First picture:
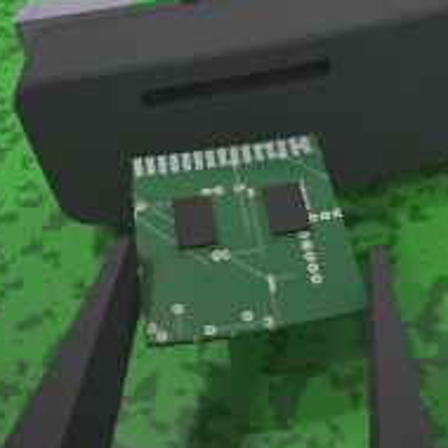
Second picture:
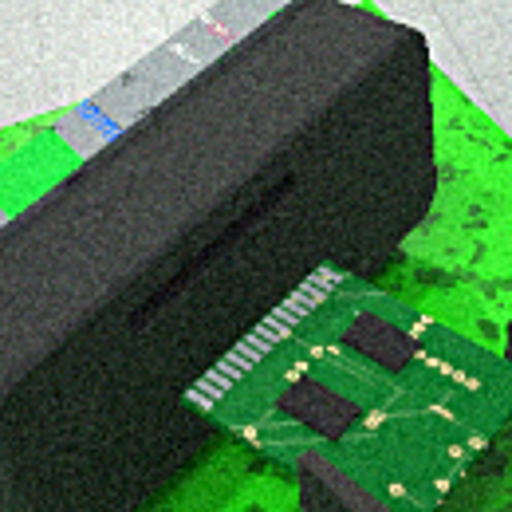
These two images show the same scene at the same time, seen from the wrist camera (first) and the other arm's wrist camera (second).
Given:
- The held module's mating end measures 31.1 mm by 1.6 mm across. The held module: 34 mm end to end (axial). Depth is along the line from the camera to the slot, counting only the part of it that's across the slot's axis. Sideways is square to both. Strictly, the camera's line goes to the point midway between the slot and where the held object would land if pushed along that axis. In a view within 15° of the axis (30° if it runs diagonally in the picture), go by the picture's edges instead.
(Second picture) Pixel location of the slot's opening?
[217, 250]

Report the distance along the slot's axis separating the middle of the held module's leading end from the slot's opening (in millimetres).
9.0 mm

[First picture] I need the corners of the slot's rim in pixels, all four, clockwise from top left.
[140, 92], [329, 59], [331, 77], [145, 110]

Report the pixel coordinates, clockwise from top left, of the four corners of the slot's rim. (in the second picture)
[128, 316], [293, 169], [297, 190], [134, 337]

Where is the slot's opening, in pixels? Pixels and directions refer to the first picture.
[236, 86]

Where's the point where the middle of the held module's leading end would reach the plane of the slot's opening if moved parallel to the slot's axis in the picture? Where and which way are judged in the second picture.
[204, 300]

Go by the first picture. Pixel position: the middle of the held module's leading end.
[223, 149]

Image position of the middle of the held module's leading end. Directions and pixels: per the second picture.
[255, 327]

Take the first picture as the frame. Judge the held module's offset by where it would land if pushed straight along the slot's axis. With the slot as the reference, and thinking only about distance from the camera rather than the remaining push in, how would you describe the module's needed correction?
Closer to the camera

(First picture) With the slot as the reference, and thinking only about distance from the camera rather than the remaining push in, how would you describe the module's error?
Further from the camera than the target

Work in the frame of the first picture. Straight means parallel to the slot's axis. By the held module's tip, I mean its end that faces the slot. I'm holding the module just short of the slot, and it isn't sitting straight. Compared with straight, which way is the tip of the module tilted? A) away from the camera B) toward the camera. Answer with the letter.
B

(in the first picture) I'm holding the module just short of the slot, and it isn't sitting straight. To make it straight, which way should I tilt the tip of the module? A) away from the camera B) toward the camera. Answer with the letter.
A

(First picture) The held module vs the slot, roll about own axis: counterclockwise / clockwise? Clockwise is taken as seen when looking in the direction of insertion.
clockwise

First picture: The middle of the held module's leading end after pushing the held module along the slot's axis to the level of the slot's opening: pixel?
[219, 116]

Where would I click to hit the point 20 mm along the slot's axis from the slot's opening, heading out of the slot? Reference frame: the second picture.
[337, 310]

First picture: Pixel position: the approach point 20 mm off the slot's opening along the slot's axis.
[249, 164]
